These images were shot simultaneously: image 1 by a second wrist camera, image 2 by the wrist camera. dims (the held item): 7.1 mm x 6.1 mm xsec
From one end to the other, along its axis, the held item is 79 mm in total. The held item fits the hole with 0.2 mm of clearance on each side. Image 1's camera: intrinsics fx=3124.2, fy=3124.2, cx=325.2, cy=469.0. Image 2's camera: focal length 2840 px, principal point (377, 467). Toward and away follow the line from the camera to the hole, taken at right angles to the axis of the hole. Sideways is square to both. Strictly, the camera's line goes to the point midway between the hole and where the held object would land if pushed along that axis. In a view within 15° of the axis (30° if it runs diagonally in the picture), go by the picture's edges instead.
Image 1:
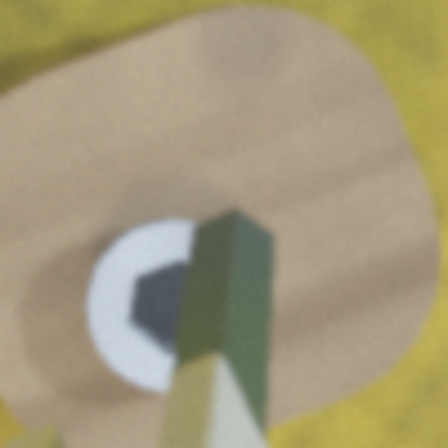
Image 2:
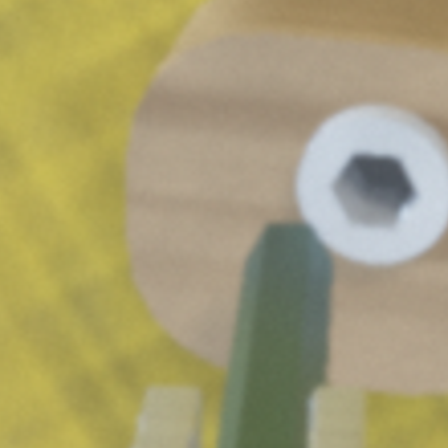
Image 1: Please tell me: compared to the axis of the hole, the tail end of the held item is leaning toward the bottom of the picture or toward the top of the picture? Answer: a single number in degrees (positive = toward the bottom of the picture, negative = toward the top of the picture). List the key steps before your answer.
Tip at (232, 252)
20 mm back along its center line: (223, 338)
If it were straight, that would be at (250, 279)
The difference has a component of 58.9 px toward the bottom of the picture
At about 15.06 px/mm, that's 58.9 / 15.06 = 3.9 mm
Its tail end leans asin(3.9 / 20) = 11° that way, so its tip points toward the top of the picture
Final answer: 11
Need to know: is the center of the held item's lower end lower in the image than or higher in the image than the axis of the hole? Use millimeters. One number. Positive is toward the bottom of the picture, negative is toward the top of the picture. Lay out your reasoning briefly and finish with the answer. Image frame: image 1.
Tip at (232, 252), hole at (173, 307)
Gap along the axis ≈ 8.1 mm
Pushed straight in, it lands at (225, 243)
Its miss has a component of 63.6 px toward the top of the picture
Scale that way ≈ 13.32 px/mm
Offset = 63.6 / 13.32 = 4.8 mm
Final answer: -4.8
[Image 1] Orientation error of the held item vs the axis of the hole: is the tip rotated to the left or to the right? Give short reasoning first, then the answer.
Tip at (232, 252)
20 mm back along its center line: (223, 338)
If it were straight, that would be at (250, 279)
The difference has a component of 26.4 px to the left
At about 15.1 px/mm, that's 26.4 / 15.1 = 1.7 mm
Its tail end leans asin(1.7 / 20) = 5° that way, so its tip points to the right
Final answer: right
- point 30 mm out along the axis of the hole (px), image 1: (192, 356)
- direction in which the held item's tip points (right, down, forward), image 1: [0.00, -0.35, 0.94]
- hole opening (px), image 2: (374, 191)
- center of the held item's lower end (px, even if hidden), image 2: (289, 258)
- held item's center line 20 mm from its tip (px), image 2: (281, 335)
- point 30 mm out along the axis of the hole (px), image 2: (307, 353)
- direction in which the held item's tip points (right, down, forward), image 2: [0.00, -0.35, 0.94]
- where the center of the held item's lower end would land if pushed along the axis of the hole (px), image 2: (308, 218)
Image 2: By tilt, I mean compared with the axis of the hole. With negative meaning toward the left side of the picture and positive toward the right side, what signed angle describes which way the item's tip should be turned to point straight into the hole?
+5°
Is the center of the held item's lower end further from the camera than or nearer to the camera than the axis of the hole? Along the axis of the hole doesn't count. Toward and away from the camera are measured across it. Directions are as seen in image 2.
further
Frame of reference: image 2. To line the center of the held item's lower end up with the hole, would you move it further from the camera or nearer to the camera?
nearer
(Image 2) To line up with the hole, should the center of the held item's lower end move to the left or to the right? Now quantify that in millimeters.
4.1 mm right
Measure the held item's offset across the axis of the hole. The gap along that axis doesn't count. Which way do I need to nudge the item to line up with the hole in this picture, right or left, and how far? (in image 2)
Right, 4.1 mm
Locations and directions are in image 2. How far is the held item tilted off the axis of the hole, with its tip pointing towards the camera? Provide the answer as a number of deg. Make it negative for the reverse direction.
-11
